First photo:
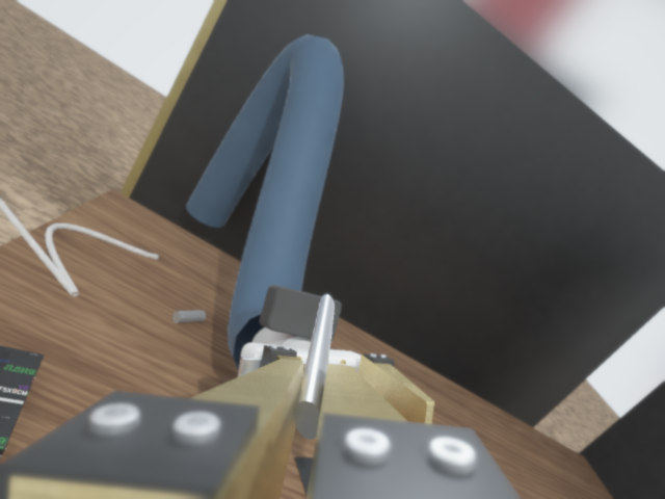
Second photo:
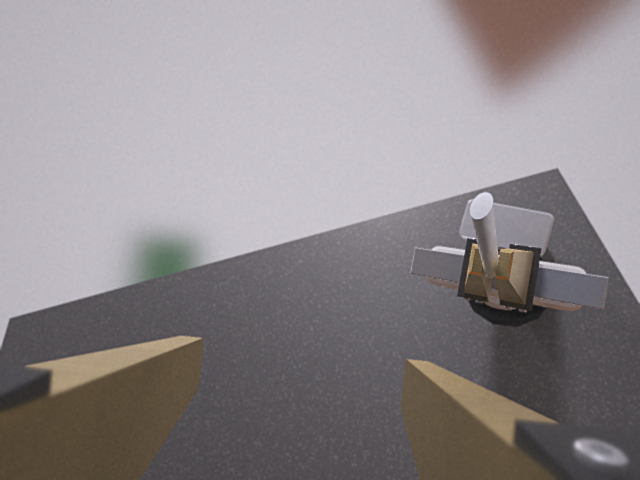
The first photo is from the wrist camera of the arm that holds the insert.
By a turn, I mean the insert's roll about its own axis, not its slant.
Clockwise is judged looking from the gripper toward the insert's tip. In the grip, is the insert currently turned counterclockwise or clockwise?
counterclockwise
